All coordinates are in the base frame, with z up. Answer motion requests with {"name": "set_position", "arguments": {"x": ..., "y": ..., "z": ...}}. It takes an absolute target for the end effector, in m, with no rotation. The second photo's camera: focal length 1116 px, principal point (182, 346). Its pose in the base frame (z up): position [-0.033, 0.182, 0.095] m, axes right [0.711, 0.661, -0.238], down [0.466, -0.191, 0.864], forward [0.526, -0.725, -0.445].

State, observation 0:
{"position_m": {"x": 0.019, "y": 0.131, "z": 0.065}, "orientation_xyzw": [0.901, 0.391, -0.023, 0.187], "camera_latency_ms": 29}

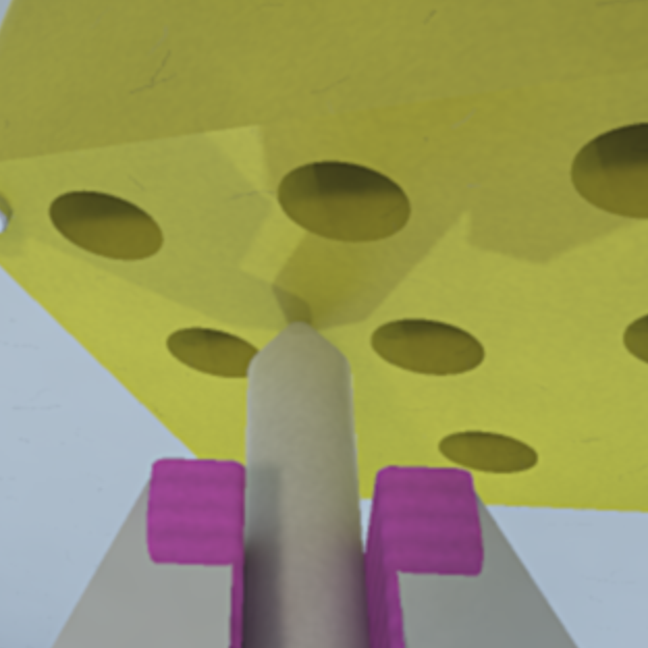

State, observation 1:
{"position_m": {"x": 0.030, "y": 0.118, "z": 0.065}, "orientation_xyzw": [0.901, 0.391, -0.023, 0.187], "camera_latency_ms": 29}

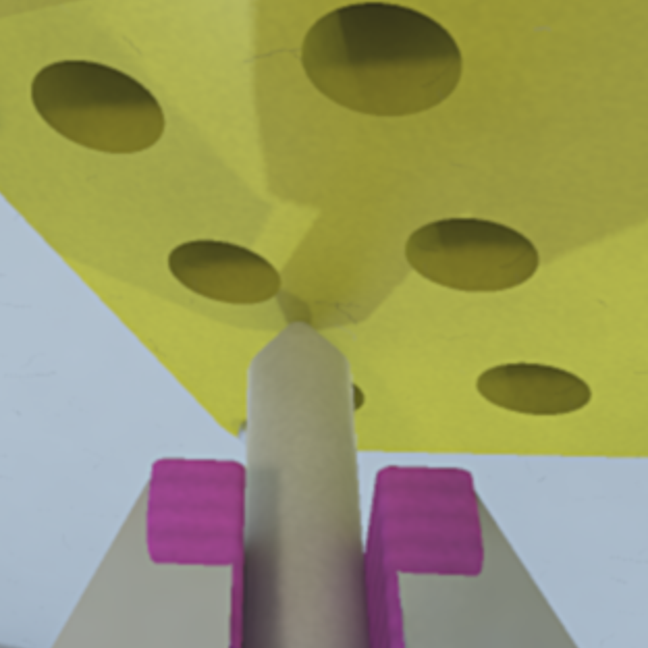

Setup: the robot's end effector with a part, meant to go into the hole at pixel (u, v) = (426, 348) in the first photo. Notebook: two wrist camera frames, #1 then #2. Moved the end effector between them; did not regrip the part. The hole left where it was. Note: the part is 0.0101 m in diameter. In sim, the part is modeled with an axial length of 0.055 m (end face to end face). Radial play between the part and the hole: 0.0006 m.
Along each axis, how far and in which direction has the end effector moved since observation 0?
{"x": 0.011, "y": -0.013, "z": 0.000}

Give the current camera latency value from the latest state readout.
29 ms
